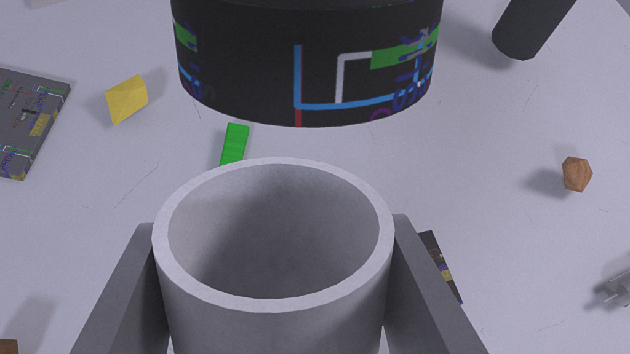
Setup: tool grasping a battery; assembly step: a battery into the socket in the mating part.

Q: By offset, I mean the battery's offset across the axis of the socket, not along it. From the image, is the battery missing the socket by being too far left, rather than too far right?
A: No

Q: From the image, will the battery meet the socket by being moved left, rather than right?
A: Yes

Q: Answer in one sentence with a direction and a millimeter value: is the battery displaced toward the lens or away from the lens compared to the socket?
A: It is displaced 2.1 mm toward the lens.
